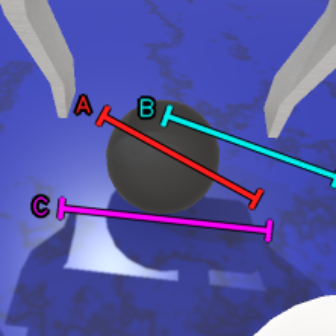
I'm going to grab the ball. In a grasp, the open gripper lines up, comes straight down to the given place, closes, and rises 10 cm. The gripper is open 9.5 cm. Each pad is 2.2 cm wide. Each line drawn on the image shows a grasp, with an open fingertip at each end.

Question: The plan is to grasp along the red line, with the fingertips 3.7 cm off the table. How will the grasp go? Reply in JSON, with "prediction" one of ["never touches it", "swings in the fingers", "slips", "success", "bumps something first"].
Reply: {"prediction": "success"}
